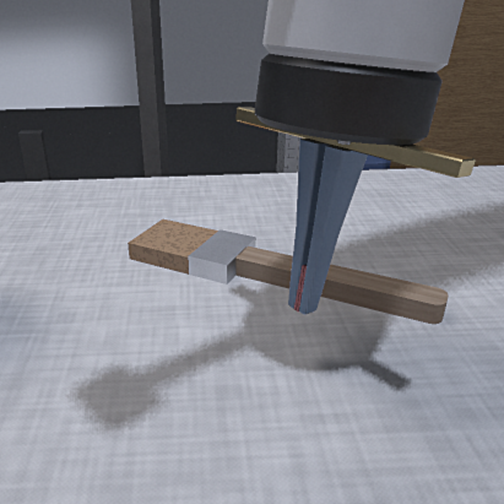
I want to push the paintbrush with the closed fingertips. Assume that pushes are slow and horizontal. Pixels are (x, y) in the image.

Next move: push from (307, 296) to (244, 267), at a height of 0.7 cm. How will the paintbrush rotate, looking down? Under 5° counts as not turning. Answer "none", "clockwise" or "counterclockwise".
none
